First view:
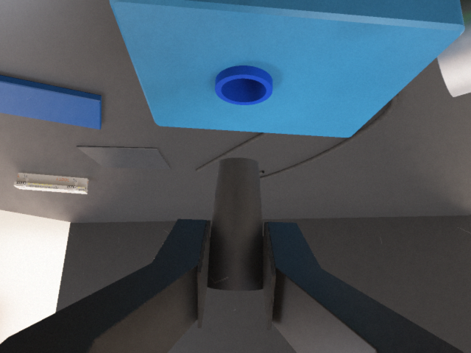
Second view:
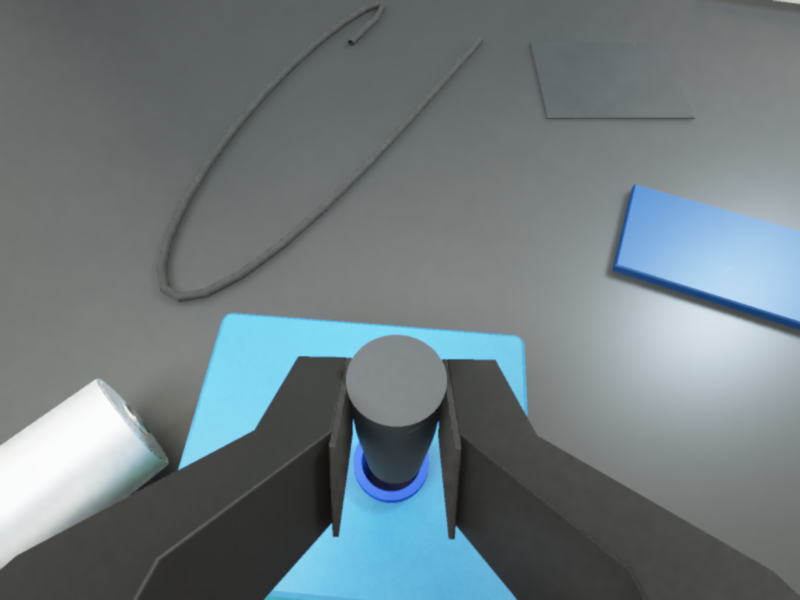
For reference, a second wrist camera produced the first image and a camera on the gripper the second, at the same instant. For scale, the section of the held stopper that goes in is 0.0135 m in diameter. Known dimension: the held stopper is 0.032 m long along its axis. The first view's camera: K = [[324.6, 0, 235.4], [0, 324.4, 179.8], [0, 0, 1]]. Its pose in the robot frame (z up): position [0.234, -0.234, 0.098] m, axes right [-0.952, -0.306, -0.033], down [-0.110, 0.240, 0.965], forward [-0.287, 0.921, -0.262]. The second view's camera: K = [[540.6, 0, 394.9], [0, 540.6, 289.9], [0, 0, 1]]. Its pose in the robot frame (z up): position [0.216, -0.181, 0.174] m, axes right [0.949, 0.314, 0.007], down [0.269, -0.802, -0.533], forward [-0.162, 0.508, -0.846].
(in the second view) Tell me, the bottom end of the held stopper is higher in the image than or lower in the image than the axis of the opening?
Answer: lower
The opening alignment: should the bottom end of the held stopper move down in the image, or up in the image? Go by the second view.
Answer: up
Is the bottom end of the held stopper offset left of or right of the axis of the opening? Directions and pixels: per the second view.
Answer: right
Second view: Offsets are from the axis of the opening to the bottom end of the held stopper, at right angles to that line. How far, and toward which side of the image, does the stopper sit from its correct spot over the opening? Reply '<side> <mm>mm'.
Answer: right 0.7mm
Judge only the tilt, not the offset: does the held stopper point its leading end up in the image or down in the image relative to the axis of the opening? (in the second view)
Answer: down
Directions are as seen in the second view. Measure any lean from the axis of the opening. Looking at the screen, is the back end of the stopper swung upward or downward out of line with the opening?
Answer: upward
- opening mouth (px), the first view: (243, 91)
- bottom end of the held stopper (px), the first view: (238, 163)
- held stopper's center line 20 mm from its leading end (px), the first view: (236, 237)
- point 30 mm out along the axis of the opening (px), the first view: (240, 184)
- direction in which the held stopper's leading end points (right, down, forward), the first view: [0.03, -0.98, 0.21]
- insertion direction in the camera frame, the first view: [0.03, -0.96, 0.26]
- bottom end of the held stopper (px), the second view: (395, 454)
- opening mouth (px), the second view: (391, 460)
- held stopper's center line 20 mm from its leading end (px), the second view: (395, 412)
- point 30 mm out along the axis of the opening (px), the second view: (391, 417)
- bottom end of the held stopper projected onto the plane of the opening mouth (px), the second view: (394, 485)
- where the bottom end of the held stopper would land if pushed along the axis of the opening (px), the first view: (241, 81)
